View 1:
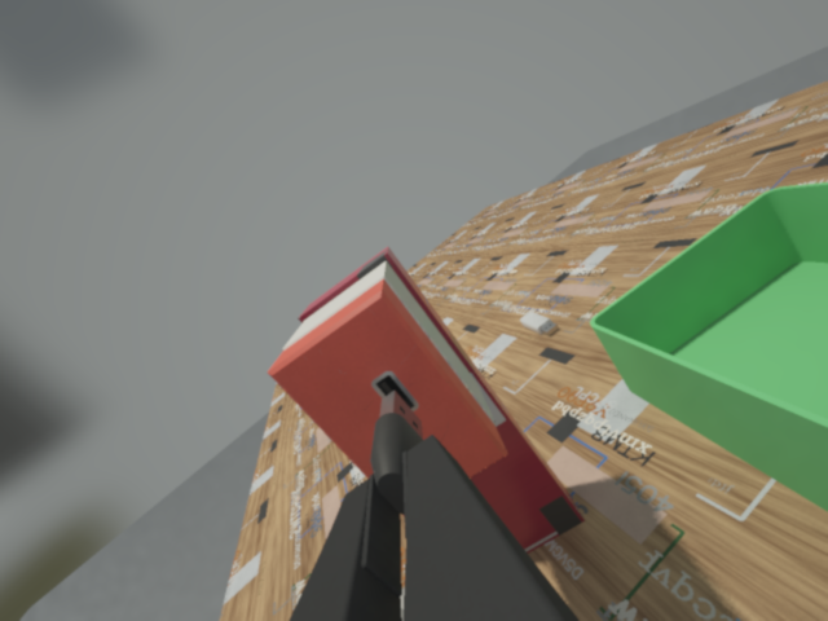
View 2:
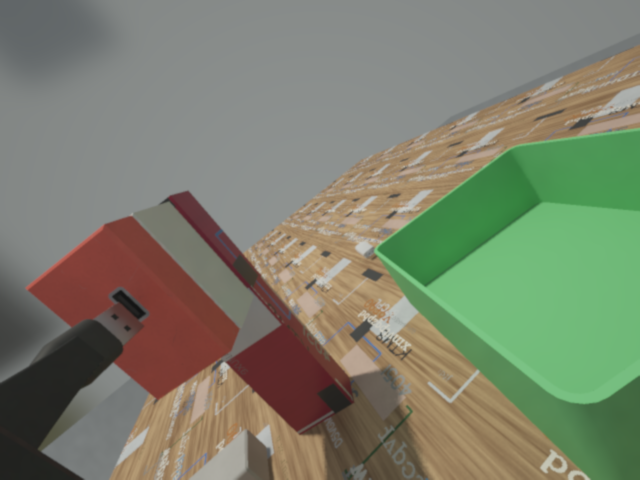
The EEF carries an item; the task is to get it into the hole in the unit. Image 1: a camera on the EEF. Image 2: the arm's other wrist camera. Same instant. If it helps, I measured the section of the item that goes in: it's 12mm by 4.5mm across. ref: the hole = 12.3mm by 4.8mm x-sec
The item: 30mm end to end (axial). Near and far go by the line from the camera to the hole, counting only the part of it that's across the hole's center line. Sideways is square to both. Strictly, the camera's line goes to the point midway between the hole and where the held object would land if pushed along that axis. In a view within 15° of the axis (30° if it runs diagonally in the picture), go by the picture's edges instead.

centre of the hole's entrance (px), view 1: (395, 394)
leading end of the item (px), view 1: (401, 410)
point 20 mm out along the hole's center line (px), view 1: (395, 440)
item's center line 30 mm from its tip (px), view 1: (401, 494)
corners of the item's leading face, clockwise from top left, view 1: (381, 399), (394, 389), (422, 421), (409, 430)
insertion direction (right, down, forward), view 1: [-0.05, -0.28, 0.96]
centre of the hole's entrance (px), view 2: (129, 305)
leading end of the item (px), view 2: (127, 317)
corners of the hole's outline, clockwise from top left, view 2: (111, 296), (120, 289), (146, 313), (137, 320)
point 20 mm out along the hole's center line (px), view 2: (86, 340)
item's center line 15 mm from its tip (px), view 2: (94, 344)
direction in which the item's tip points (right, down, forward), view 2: [-0.03, -0.25, 0.97]
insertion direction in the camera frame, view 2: [-0.05, -0.28, 0.96]
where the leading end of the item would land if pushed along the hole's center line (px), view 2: (135, 310)
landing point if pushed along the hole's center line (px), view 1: (401, 401)

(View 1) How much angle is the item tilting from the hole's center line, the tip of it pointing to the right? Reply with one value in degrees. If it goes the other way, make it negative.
1

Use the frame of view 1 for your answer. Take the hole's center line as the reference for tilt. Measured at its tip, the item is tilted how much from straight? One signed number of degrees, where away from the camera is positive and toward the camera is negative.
+2°

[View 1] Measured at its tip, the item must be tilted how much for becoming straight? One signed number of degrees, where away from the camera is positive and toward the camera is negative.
-2°

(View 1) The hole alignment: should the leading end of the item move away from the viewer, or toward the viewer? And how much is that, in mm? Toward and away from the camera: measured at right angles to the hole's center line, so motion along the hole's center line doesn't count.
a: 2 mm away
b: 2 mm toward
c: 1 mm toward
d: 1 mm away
b

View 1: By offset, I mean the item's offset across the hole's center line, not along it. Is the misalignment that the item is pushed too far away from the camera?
Yes

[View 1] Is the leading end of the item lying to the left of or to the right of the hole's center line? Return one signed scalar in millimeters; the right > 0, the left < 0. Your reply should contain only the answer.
2

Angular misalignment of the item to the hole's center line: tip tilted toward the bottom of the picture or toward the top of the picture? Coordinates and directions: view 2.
down

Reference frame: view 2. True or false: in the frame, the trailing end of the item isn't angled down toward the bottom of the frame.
True
